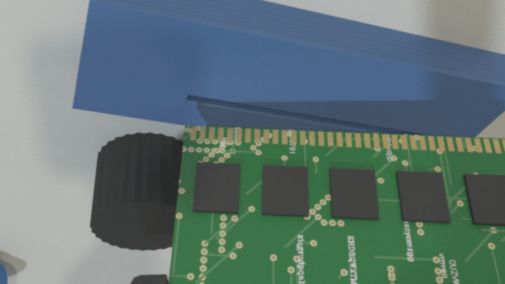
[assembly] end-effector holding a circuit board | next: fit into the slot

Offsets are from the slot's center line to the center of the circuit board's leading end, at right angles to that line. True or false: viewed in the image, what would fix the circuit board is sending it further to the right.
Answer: False
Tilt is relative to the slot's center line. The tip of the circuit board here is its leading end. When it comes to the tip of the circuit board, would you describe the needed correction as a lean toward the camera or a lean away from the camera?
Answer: Away
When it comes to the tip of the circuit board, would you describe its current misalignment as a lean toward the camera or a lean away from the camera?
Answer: Toward
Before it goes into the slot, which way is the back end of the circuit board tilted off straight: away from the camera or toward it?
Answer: The back end is tilted 2° away from the camera.
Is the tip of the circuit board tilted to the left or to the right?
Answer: The tip is tilted to the right.
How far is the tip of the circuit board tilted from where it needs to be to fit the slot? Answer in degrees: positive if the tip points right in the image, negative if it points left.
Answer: +6°
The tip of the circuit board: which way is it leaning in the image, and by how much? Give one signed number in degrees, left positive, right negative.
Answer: -6°
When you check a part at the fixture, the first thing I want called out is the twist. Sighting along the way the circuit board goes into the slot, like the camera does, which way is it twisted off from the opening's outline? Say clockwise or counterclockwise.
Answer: counterclockwise
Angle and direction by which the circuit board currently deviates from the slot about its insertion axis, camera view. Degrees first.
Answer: 18° counterclockwise
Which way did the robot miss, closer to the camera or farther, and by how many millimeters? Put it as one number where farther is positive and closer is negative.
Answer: -11.7 mm
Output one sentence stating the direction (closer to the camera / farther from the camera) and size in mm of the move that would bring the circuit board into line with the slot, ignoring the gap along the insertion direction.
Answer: Move it 11.7 mm farther from the camera.
